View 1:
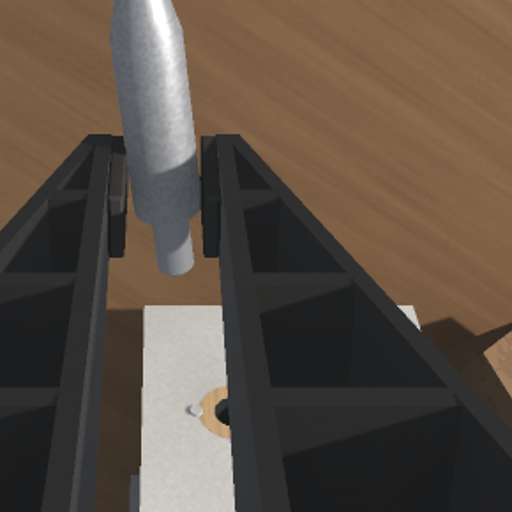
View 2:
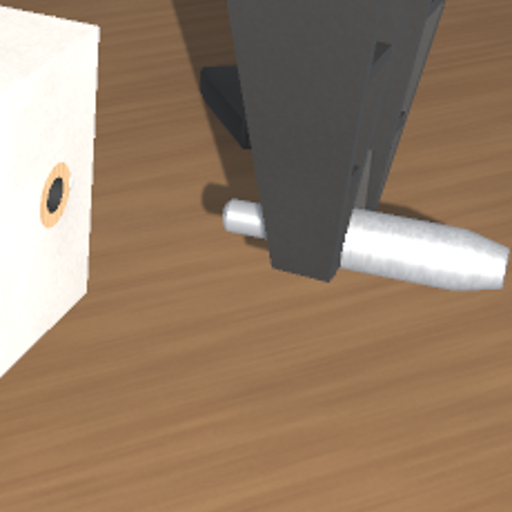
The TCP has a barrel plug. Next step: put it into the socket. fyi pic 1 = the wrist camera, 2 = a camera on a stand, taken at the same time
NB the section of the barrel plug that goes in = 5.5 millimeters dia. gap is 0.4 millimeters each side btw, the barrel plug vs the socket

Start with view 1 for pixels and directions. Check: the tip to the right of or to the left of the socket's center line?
left
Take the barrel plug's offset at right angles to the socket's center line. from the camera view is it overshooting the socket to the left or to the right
to the left
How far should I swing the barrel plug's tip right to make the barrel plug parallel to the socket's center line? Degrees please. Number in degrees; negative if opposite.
-6
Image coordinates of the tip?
[176, 268]
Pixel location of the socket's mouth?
[233, 411]
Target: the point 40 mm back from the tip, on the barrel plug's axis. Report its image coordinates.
[144, 25]
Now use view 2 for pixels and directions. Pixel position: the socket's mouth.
[55, 195]
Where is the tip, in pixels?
[225, 214]
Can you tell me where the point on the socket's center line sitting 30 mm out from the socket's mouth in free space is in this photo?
[221, 237]
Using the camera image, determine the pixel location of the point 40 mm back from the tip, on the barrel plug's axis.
[468, 261]
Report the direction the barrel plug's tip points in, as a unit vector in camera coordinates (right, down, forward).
[-0.93, -0.18, 0.30]
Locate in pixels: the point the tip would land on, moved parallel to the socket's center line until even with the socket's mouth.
[79, 178]
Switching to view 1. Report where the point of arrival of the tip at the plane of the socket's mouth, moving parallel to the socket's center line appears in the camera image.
[175, 409]
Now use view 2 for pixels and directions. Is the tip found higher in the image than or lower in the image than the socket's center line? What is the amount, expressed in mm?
higher, 3.8 mm
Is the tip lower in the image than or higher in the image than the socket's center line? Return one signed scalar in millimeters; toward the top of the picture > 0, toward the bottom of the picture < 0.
3.8
